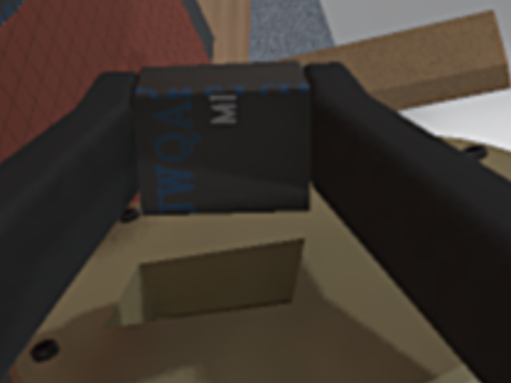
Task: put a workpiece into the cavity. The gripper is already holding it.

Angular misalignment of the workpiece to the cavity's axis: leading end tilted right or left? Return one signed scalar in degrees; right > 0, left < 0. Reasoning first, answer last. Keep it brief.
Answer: Leading end at [224, 194]
20 mm back along its center line: [220, 96]
If it were straight, that would be at [194, 99]
The difference has a component of 25.8 px right
At about 5.41 px/mm, that's 25.8 / 5.41 = 4.8 mm
Its rear end leans asin(4.8 / 20) = 14° that way, so its leading end points left
So: -14

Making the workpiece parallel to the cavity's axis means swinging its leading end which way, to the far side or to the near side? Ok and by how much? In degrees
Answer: 4° to the near side

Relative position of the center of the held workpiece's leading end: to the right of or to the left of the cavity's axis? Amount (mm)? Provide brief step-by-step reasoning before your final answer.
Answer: Leading end at [224, 194], cavity at [207, 281]
Gap along the axis ≈ 15.4 mm
Pushed straight in, it lands at [246, 263]
Its miss has a component of 42.7 px right
Scale that way ≈ 5.1 px/mm
Offset = 42.7 / 5.1 = 8.4 mm
So: 8.4 mm right

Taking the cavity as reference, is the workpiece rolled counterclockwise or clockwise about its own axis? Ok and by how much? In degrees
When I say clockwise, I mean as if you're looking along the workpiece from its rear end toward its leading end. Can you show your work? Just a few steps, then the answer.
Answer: Across its leading end, its midline runs from [147, 196] to [302, 192]
Matched to the cavity, that would run from [150, 190] to [302, 198]
So it's rolled about 12° counterclockwise
So: 12° counterclockwise

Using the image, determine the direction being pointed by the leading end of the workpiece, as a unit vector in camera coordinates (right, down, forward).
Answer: [0.07, 0.94, 0.35]

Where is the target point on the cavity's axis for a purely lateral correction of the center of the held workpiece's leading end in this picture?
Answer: [184, 212]

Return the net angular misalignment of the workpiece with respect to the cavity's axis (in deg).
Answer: 14
